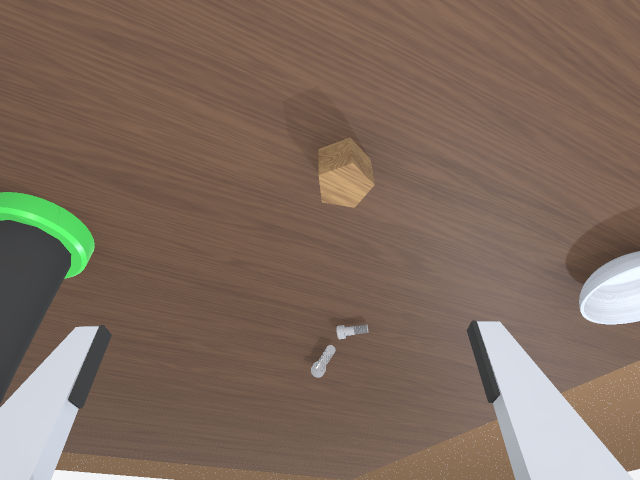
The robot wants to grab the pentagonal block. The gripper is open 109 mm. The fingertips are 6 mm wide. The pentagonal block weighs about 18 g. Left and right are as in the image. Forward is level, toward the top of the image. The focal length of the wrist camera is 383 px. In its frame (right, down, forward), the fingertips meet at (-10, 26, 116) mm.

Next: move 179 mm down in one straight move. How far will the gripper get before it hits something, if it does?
About 173 mm
